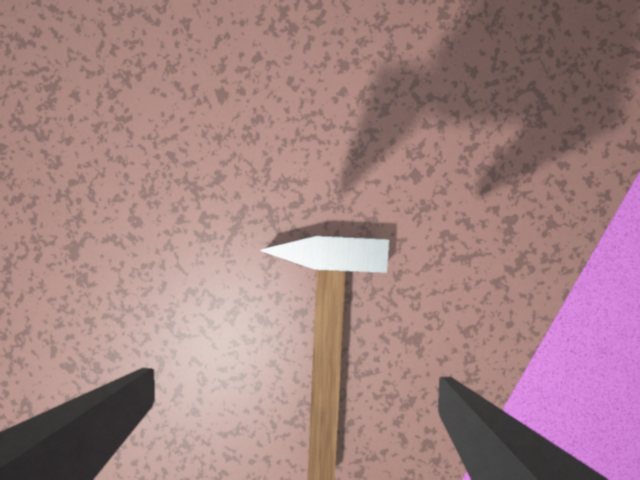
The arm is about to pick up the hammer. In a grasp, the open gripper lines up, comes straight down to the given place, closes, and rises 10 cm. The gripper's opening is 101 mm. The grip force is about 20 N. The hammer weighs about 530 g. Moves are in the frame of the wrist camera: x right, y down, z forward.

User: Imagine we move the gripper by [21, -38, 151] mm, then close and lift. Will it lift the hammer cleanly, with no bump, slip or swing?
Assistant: No
